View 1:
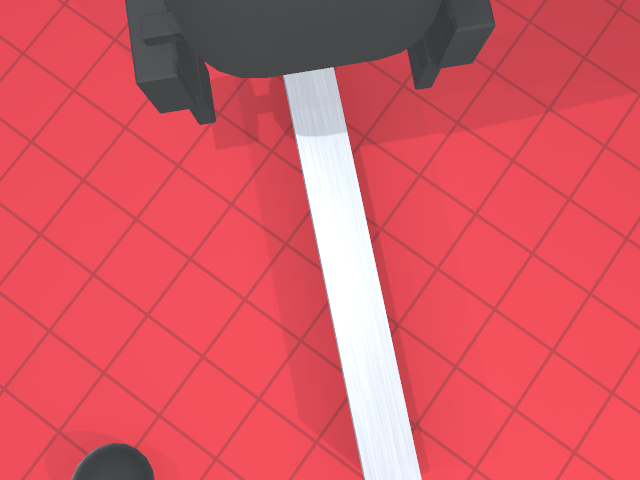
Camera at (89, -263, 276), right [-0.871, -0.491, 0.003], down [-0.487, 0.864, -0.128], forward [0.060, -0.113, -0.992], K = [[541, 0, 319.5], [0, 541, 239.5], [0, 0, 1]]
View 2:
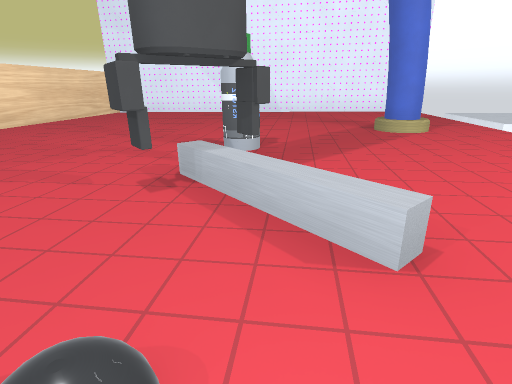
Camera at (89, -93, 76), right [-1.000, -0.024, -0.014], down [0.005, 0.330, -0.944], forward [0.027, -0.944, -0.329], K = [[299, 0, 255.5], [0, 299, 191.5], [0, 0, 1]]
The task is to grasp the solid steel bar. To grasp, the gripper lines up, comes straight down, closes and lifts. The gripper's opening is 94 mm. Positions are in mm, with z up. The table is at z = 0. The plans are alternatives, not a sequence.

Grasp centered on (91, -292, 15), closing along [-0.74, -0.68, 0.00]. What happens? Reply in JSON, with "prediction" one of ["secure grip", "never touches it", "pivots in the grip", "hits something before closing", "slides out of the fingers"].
{"prediction": "secure grip"}

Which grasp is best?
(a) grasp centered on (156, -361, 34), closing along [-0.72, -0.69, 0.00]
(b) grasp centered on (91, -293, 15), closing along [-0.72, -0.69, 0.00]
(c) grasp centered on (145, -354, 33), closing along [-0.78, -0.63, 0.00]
(b)

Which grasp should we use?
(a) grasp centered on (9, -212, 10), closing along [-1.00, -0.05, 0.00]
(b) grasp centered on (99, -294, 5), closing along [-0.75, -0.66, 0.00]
(b)

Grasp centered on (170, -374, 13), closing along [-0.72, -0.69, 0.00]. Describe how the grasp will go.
It swings in the fingers, since they grip too far from its center of mass.

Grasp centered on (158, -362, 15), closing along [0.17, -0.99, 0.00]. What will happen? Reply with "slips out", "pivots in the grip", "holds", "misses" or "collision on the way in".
slips out

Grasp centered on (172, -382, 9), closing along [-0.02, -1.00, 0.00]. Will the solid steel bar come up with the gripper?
No

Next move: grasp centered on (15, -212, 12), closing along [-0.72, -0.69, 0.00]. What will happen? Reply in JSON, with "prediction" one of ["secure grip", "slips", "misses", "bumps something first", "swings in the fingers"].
{"prediction": "swings in the fingers"}
